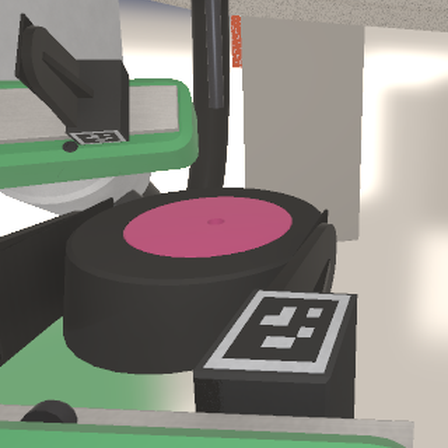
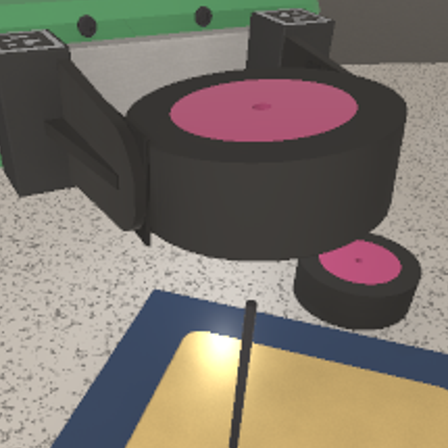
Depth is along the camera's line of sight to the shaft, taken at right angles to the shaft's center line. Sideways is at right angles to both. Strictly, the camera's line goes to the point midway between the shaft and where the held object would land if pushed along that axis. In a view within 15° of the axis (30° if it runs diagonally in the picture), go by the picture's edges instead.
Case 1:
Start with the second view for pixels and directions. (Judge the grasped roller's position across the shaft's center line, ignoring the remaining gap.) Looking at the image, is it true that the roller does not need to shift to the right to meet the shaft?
No
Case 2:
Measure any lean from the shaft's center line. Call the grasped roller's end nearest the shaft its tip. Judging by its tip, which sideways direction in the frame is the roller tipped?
Right
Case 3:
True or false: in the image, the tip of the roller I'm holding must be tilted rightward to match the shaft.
False
